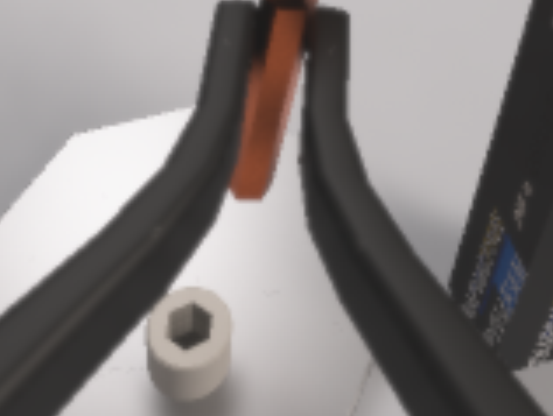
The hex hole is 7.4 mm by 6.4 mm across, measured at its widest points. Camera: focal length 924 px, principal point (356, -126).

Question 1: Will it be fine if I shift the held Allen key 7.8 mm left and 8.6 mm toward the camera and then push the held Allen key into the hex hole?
No. Swing the held Allen key's top 5.8 deg left, pivoting on its bottom. Roll it 23.4 deg counterclockwise, as seen from its top. Then make that move, and slide it straight in.
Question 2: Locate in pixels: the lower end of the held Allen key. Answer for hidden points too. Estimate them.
(247, 184)
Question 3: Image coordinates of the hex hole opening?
(189, 325)
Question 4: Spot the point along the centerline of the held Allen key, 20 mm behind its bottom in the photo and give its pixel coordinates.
(268, 90)
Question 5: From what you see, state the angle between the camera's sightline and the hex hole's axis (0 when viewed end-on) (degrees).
27.7
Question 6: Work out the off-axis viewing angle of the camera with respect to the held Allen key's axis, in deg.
35.5
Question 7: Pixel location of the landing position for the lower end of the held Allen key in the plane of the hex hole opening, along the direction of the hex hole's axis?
(243, 268)
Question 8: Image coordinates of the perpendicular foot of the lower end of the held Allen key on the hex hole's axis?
(188, 241)
